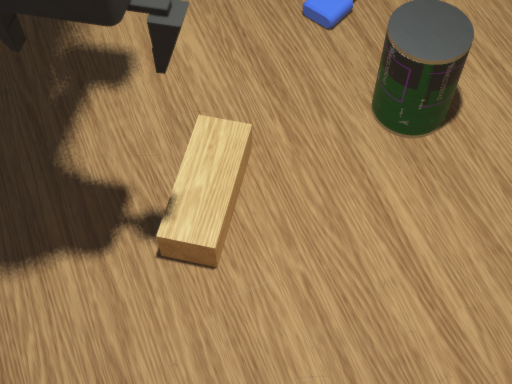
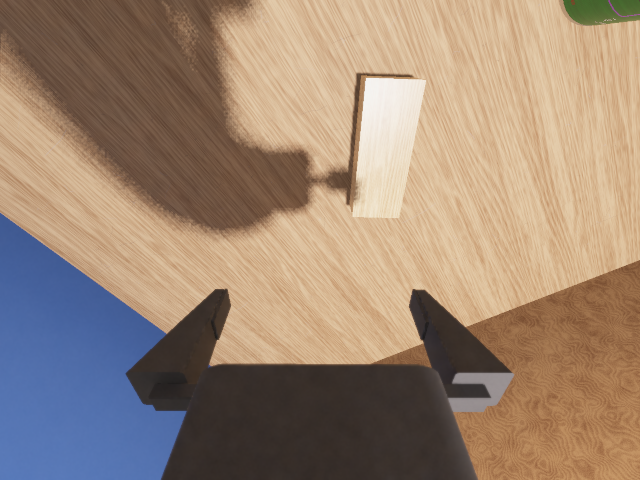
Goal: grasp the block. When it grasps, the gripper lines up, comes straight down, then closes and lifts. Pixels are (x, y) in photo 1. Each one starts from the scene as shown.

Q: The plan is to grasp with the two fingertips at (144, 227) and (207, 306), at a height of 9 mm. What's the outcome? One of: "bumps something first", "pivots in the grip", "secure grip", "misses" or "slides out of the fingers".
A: slides out of the fingers

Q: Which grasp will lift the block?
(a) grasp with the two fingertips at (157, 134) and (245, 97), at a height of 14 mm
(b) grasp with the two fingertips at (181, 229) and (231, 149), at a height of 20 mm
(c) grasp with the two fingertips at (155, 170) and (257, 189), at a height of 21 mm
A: (c)

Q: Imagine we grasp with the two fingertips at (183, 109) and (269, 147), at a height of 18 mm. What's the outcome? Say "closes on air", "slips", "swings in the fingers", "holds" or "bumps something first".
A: slips
